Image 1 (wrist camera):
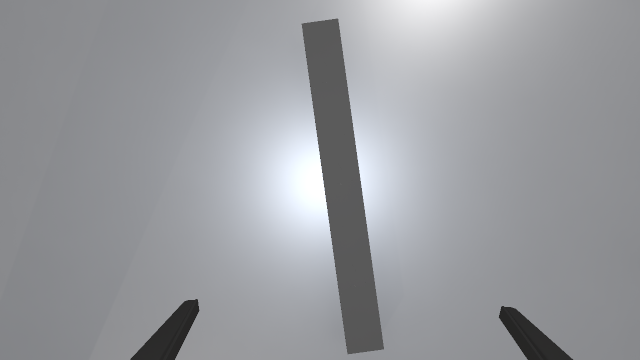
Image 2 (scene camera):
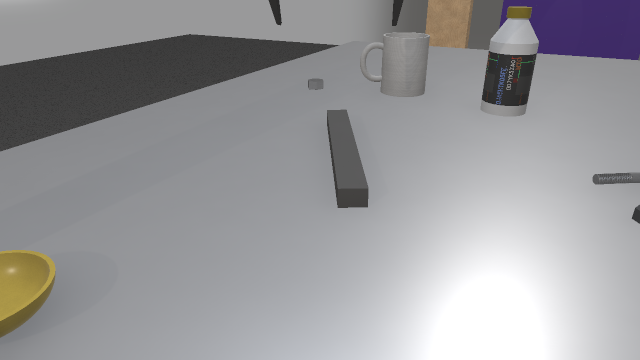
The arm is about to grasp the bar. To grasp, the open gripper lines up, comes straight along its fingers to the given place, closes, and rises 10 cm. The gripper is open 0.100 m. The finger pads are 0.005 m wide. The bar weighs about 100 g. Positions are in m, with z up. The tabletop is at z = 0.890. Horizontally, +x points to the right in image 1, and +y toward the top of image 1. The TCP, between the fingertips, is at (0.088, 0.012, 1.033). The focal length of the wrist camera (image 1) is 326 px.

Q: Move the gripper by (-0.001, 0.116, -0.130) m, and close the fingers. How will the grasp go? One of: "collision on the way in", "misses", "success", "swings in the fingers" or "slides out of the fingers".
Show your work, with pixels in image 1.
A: Open fingertips: (263, 77) and (400, 80)
Their height above the table: 0.013 m
Way in: clear.
The fingers overlap it by 0.007 m from their tips.
Width at the pads: 0.027 m
Once gripped, the pads press on it about 10° from head-on.
Weight: about 100 g
Center of mass: (342, 186)
The pads can hold that.
Answer: success
